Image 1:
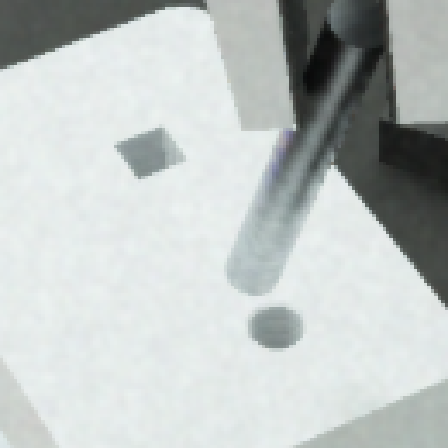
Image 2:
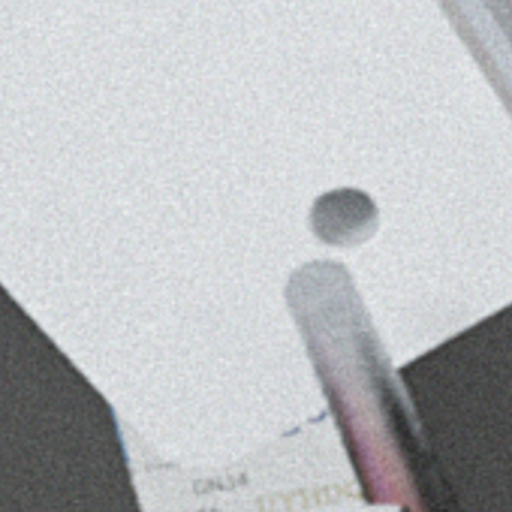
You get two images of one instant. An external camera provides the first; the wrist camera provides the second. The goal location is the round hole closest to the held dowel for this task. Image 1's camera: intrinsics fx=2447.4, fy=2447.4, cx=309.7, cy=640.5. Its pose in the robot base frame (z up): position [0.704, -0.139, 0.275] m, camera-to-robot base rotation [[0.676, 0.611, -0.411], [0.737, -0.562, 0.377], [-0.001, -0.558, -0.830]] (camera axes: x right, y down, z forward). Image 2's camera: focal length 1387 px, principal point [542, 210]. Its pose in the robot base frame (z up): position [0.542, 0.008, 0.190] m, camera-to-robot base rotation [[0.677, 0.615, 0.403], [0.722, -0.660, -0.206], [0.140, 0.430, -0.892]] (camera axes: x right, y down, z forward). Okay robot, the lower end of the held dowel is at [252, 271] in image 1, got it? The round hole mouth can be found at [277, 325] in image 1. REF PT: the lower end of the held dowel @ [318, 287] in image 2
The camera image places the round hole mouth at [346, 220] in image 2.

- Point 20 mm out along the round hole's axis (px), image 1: [274, 187]
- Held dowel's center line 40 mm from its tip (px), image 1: [356, 30]
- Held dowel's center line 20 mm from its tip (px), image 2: [394, 464]
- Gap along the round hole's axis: 9.3 mm
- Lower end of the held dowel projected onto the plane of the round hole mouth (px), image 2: [318, 234]
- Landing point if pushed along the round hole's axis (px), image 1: [253, 333]
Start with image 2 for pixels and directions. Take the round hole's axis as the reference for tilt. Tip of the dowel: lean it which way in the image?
Right
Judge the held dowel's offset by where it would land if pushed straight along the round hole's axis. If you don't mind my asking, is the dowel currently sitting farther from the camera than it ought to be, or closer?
farther
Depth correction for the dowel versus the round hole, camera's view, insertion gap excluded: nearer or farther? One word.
nearer
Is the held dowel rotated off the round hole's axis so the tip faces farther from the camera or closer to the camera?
Closer
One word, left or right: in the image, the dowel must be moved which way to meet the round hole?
right
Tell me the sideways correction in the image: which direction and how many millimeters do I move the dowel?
Right, 2.3 mm
